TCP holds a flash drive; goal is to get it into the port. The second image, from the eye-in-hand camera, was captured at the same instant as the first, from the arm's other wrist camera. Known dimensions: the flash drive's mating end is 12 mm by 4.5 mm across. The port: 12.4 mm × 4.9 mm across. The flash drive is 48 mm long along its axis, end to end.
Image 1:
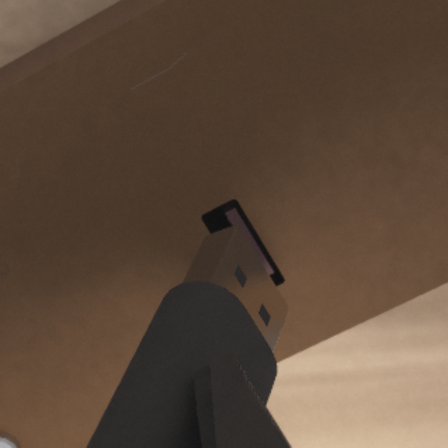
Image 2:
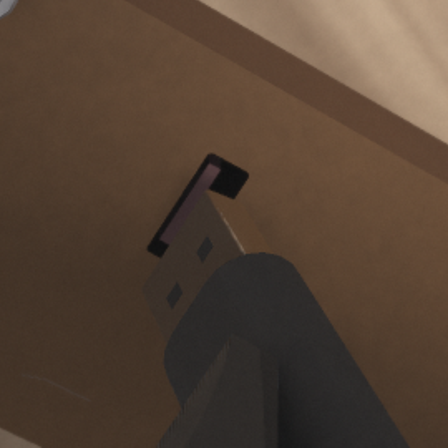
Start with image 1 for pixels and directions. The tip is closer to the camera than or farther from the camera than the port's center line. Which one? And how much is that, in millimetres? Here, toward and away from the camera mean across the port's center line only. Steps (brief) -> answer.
Image 1: tip at (247,271), port at (243,249)
Image 2: tip at (191,245), port at (197,212)
Let g be the gap along the axis, d the offset away from image 1's camera, and s the offset to the right in image 1
s ≈ 0.5 mm
In image 1 it looks 2.5 mm out along the axis: 0.43 g + 0.9 d = 2.5
In image 2 it looks 3.1 mm out along the axis: 0.42 g - 0.38 d - 0.82 s = 3.1
Solving: g = 7.6 mm, d = -0.8 mm
=> closer, 0.8 mm
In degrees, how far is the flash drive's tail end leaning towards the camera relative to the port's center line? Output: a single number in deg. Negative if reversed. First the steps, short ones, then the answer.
Tip at (247,271)
20 mm back along its center line: (198,387)
If it were straight, that would be at (249,364)
The difference has a component of 27.6 px farther from the camera
At about 9.06 px/mm, that's 27.6 / 9.06 = 3.0 mm
Its tail end leans asin(3.0 / 20) = 9° that way, so its tip points closer to the camera
=> -9
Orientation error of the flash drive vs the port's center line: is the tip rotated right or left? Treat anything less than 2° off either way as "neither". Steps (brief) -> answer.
Tip at (247,271)
20 mm back along its center line: (198,387)
If it were straight, that would be at (249,364)
The difference has a component of 51.5 px left
At about 10.27 px/mm, that's 51.5 / 10.27 = 5.0 mm
Its tail end leans asin(5.0 / 20) = 14° that way, so its tip points right
=> right
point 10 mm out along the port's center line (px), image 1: (243,288)
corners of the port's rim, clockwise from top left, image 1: (199,216), (235,197), (286,281), (250,299)
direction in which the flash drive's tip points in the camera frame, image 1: [0.32, -0.42, 0.85]
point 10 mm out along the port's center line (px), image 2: (202,257)
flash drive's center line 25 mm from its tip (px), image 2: (282,416)
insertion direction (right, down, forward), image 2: [-0.12, -0.28, 0.95]
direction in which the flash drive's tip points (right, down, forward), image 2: [-0.37, -0.40, 0.84]
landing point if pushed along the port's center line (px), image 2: (188,212)
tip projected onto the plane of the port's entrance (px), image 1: (247,243)
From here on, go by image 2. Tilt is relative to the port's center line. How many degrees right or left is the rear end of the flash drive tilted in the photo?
14° right.
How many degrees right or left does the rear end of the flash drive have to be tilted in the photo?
14° left.
